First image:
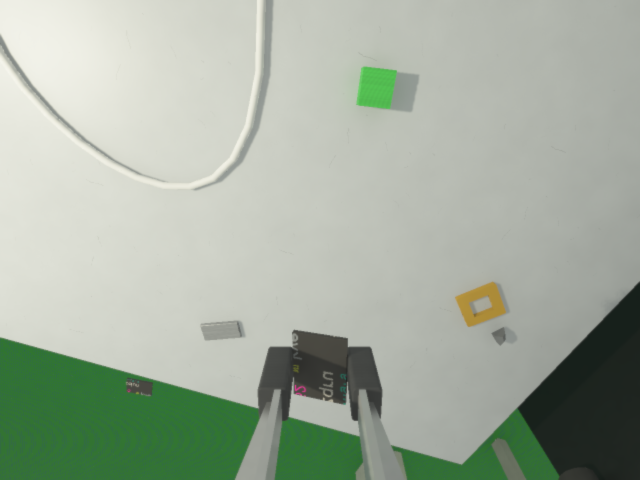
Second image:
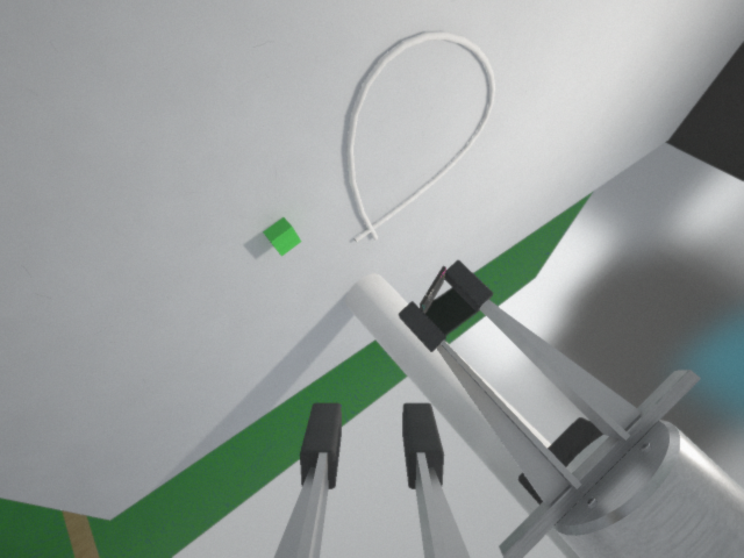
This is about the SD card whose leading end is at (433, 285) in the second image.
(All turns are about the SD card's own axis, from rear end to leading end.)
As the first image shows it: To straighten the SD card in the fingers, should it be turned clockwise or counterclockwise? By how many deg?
16° counterclockwise
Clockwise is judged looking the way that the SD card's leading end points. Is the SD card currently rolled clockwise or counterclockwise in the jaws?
Clockwise
